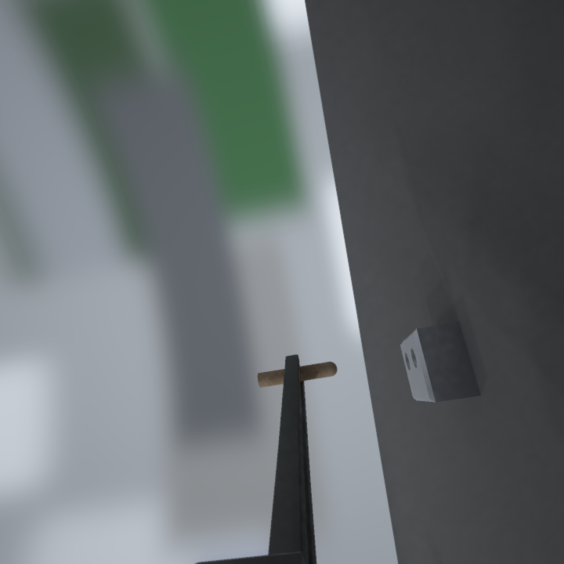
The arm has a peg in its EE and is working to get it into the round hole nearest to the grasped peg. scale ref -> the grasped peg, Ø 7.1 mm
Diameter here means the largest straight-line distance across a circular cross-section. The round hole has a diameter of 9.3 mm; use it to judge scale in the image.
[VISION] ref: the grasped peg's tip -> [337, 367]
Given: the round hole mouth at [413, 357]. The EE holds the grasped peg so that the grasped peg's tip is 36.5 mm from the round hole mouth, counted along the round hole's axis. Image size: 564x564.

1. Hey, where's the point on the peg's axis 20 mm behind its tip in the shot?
[296, 374]
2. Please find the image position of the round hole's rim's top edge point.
[411, 348]
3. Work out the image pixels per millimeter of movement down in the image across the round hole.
2.2
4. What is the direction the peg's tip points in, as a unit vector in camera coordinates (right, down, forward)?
[0.98, -0.18, -0.11]
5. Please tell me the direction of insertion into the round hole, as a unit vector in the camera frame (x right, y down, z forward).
[0.98, -0.18, -0.11]
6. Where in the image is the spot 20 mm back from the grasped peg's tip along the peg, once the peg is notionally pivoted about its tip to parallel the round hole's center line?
[296, 374]
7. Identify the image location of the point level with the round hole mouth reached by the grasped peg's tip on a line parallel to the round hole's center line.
[413, 355]
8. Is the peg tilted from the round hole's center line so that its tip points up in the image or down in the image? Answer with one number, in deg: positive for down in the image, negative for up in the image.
0
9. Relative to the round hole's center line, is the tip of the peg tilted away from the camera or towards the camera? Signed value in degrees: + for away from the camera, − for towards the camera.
0
